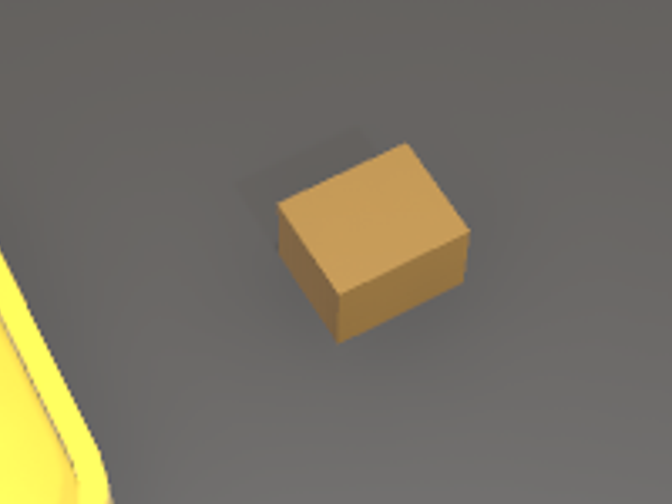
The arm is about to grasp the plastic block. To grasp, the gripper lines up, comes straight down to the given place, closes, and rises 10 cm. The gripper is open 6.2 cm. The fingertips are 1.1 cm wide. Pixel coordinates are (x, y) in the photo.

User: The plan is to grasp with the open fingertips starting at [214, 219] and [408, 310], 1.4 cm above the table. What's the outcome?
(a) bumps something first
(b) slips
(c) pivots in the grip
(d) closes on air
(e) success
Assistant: b
